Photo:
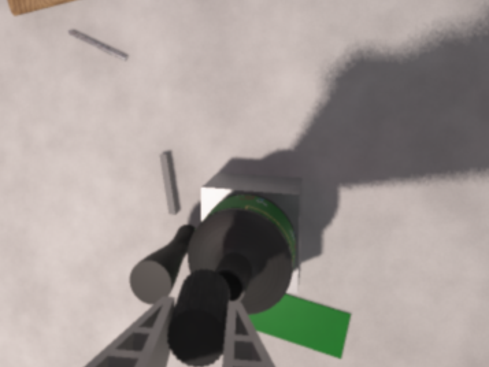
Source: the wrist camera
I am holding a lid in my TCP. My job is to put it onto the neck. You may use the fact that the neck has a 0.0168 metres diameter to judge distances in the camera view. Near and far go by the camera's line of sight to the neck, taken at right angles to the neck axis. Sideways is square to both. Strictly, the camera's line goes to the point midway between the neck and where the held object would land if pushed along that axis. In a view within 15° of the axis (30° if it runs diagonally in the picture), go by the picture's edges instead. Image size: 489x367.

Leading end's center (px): (205, 293)
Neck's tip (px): (227, 287)
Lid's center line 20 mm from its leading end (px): (200, 319)
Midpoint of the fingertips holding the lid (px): (201, 319)
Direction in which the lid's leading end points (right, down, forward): [0.10, -0.04, 0.99]
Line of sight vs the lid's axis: 28°
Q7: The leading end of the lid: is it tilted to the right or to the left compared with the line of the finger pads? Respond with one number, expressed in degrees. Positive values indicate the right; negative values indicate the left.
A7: 0
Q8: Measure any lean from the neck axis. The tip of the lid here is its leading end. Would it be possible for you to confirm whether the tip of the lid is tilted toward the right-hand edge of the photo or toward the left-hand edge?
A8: It is tilted toward the left-hand edge.
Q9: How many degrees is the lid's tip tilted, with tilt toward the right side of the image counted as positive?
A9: -8°
